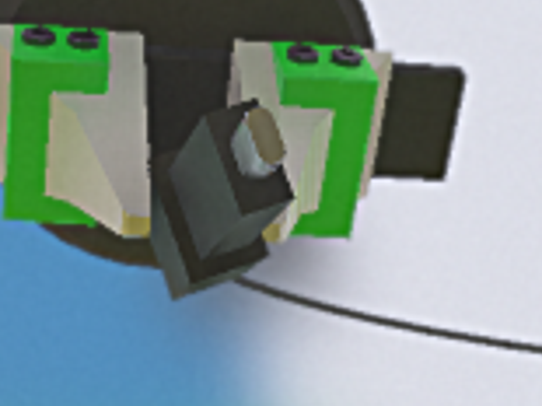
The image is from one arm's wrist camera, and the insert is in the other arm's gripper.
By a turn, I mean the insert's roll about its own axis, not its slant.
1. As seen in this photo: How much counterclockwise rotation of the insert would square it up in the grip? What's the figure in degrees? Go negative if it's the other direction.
-22
